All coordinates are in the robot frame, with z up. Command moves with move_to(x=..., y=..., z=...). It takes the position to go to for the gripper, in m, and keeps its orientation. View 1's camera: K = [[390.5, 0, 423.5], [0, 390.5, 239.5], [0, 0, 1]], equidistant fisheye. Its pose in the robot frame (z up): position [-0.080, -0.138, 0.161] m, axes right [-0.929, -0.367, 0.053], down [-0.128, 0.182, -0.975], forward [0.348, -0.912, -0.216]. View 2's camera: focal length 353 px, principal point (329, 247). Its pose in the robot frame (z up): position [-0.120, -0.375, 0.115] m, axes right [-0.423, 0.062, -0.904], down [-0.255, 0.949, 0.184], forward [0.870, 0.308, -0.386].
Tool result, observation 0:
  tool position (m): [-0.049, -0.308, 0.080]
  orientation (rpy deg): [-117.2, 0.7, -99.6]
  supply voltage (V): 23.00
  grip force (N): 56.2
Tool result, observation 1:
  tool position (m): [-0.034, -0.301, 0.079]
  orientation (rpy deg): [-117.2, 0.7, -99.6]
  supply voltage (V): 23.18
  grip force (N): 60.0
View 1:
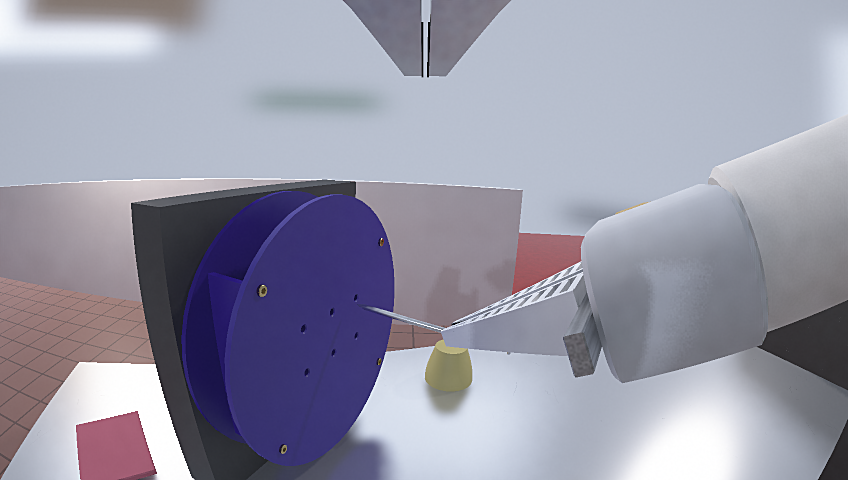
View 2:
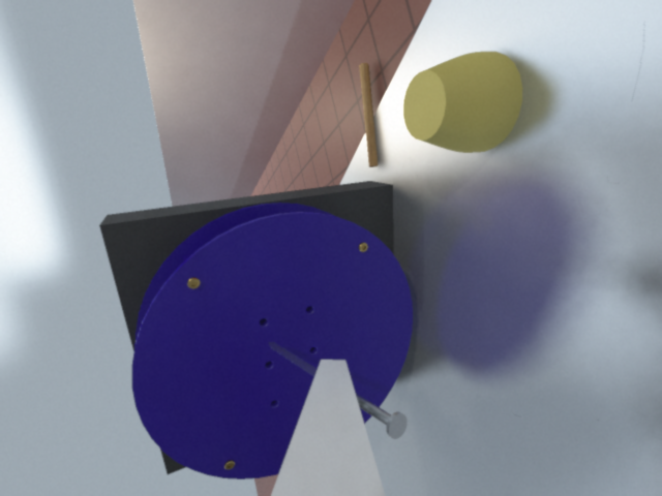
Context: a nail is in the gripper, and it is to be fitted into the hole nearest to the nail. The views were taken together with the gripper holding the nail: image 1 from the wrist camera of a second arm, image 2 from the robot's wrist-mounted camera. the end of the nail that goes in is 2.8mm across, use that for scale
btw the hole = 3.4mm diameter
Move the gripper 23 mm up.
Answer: move_to(x=-0.034, y=-0.301, z=0.102)
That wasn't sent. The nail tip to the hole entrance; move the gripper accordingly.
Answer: move_to(x=-0.029, y=-0.308, z=0.079)
